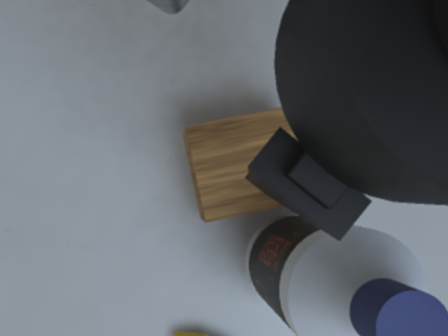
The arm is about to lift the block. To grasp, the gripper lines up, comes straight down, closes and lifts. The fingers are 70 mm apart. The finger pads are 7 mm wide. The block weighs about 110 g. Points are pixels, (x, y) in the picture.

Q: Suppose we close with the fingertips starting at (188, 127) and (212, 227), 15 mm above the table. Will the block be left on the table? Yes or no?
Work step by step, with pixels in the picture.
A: Way in: clear.
The fingers overlap it by 28 mm from their tips.
Width at the pads: 60 mm
Once gripped, the pads press on it head-on.
Weight: about 110 g
Center of mass: (246, 164), 31 mm horizontally from the middle of where it's gripped
The pads can hold that.
Answer: No
